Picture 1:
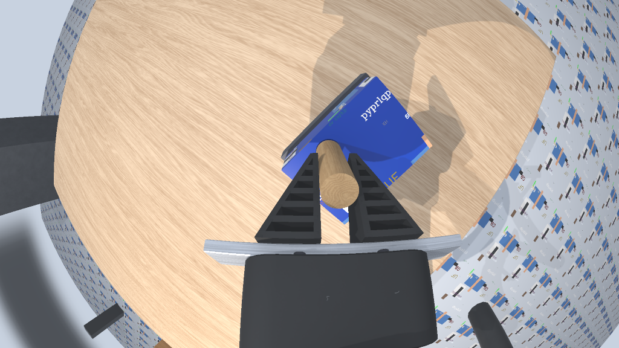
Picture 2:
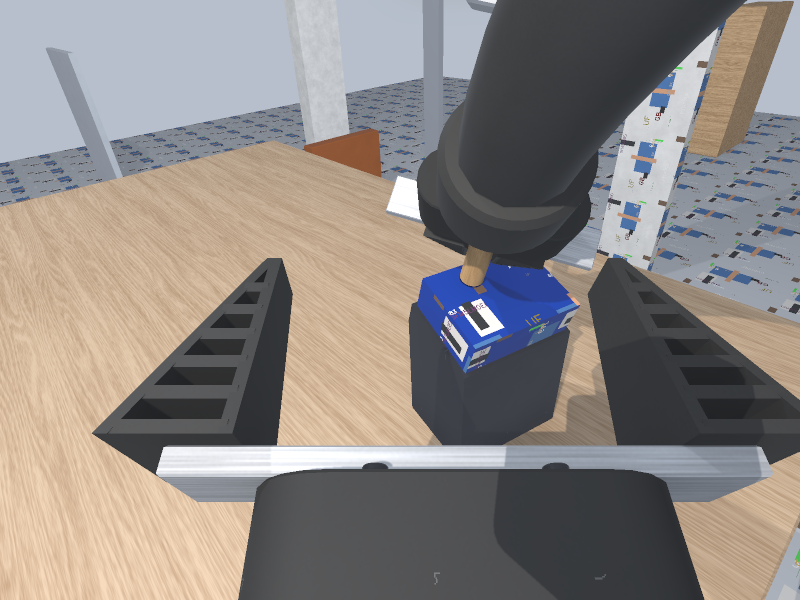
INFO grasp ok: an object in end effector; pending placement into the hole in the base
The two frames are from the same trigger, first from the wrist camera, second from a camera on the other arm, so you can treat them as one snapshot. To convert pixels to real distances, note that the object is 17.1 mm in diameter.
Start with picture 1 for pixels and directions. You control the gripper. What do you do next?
It's lined up and straight, so push it straight in.
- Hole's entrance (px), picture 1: (328,151)
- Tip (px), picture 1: (328,152)
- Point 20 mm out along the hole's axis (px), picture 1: (331,160)
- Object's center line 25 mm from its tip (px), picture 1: (332,164)
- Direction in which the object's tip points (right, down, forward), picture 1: [0.00, -0.37, 0.93]
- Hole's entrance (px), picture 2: (471,278)
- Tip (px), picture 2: (471,277)
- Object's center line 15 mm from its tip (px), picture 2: (476,262)
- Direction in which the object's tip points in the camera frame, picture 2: [-0.10, 0.65, 0.76]
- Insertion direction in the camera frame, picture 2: [-0.10, 0.65, 0.76]
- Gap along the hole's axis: 0.13 cm
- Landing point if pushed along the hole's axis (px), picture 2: (471,278)
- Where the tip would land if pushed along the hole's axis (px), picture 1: (328,151)
